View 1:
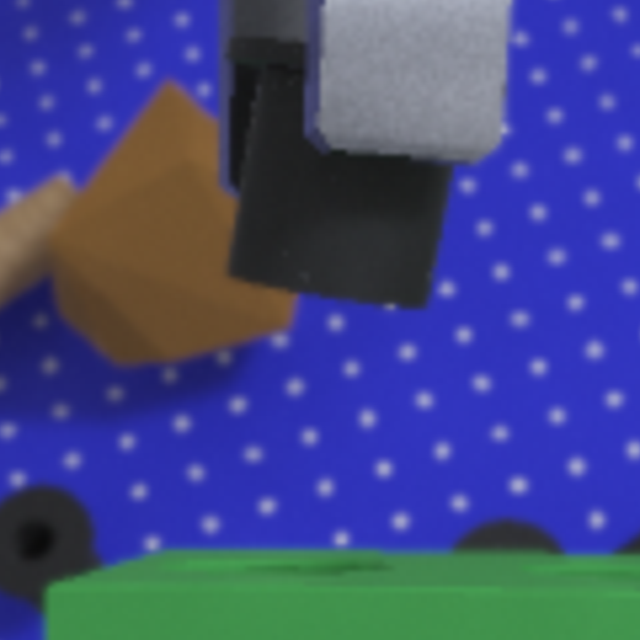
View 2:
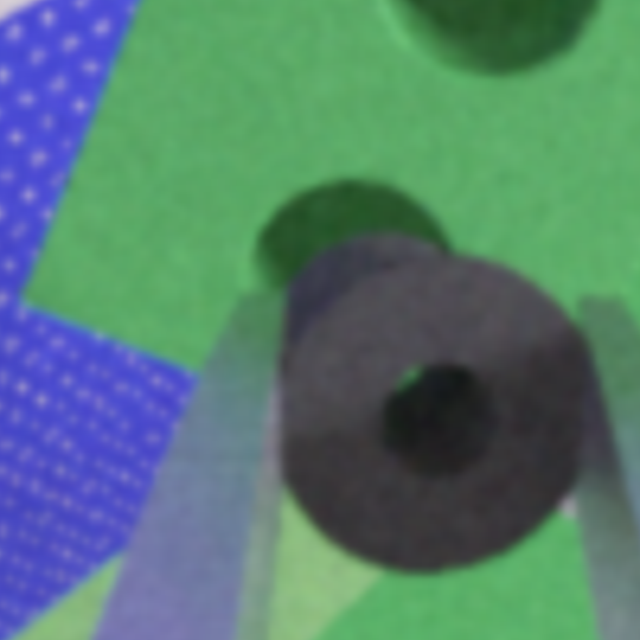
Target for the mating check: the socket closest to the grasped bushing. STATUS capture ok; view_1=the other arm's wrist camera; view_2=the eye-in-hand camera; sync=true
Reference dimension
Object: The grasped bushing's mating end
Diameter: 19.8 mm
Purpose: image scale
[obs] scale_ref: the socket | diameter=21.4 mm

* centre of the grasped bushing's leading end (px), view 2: [377, 340]
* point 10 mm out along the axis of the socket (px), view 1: [274, 462]
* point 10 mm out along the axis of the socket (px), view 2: [348, 315]
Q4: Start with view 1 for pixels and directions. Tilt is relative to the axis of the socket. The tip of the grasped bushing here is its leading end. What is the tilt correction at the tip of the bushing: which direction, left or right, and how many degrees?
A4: Right, 9°
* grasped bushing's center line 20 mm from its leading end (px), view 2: [432, 410]
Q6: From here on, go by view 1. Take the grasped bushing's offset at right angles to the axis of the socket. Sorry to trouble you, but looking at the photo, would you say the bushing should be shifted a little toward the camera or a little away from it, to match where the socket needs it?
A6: away
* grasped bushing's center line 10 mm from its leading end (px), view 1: [345, 187]
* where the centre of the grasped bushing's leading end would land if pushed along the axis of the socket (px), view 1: [323, 566]
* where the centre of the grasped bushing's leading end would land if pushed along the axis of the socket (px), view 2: [379, 243]
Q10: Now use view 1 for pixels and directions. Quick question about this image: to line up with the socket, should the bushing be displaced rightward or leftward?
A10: It should be displaced leftward.
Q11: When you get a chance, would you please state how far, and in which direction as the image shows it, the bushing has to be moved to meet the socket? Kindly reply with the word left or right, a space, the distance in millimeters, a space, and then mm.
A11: left 5 mm
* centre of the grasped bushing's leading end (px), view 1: [327, 289]
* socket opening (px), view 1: [274, 565]
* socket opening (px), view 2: [350, 280]
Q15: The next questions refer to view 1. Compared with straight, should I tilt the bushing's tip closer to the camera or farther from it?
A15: Closer to the camera.
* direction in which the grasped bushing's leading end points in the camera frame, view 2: [-0.21, -0.30, 0.93]
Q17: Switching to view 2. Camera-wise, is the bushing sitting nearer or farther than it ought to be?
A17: nearer
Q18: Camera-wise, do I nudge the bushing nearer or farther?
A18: farther
